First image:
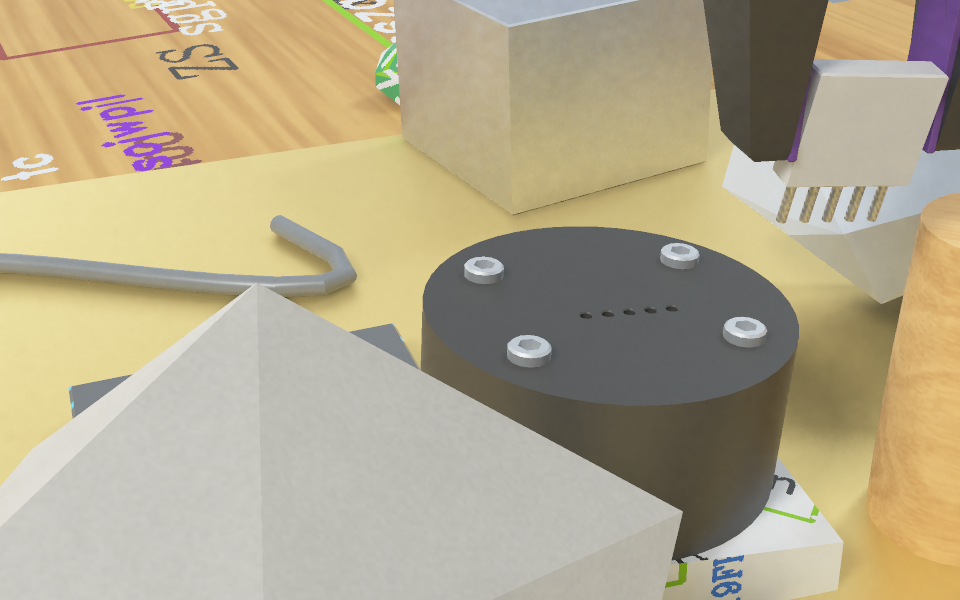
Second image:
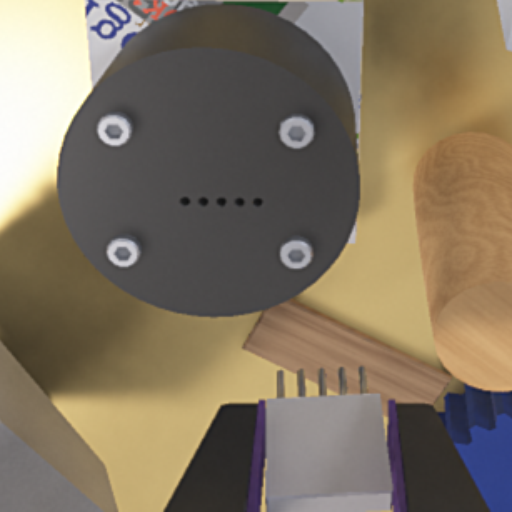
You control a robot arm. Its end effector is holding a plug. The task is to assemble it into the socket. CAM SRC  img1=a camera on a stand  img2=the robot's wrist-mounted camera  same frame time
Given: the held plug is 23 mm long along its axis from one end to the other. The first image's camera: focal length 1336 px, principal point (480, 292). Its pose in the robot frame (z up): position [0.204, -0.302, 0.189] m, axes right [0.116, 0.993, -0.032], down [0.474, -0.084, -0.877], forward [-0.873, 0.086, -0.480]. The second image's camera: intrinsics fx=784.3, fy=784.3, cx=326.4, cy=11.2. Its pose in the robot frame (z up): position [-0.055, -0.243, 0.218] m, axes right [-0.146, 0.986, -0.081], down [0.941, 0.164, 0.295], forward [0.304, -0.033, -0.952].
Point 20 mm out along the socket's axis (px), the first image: (642, 192)
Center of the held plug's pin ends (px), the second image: (321, 370)
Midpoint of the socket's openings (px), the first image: (629, 311)
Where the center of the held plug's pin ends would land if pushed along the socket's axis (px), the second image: (322, 287)
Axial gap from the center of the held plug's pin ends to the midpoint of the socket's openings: 22.8 mm

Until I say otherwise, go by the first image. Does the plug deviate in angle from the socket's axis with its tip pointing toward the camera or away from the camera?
Away
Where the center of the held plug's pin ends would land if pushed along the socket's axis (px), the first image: (800, 362)
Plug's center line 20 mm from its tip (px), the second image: (328, 484)
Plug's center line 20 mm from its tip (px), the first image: (870, 89)

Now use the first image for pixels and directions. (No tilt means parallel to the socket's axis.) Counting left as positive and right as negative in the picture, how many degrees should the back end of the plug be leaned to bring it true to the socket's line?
7°
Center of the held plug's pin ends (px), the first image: (826, 219)

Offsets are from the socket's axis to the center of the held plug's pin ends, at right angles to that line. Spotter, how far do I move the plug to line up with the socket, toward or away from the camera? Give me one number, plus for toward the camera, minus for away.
-7.9 mm

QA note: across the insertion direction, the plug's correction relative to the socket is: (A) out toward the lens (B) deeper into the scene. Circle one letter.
B
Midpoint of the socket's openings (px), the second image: (221, 202)

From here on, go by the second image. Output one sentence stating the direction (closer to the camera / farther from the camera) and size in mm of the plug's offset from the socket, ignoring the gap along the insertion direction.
The plug is 16.7 mm farther from the camera.

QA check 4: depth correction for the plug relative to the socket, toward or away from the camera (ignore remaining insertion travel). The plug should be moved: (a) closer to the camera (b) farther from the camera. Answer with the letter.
a

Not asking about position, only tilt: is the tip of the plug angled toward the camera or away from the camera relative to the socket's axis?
Toward
